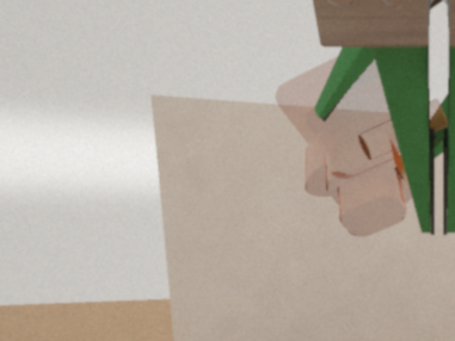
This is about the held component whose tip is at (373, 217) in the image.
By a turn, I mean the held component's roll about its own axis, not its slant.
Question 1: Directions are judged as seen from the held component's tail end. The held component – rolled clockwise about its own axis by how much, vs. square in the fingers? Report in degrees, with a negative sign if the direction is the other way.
-20

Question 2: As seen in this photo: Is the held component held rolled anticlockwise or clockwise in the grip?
Clockwise

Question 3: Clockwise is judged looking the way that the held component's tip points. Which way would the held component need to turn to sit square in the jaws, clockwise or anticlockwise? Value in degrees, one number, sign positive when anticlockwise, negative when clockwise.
-20
